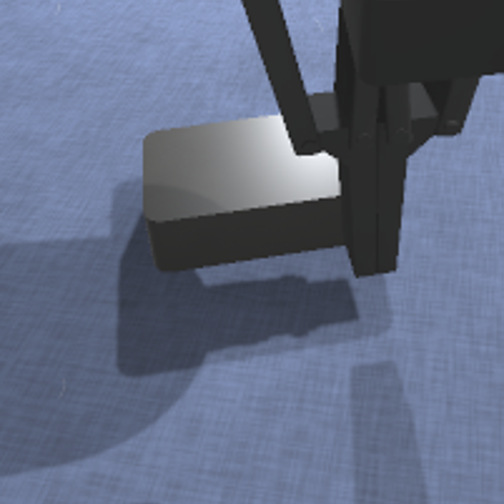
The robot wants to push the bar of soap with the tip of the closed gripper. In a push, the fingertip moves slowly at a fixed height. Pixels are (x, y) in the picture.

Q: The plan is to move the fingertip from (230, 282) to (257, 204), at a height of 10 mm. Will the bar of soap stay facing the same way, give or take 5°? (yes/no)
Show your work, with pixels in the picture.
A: In the picture, it goes mostly up.
The center of mass is at (258, 184). Projected to the push's height, it's at (259, 189).
The push's line passes through the center of mass.
Pushing up, through the center of mass, slides it with almost no turn.
Answer: yes
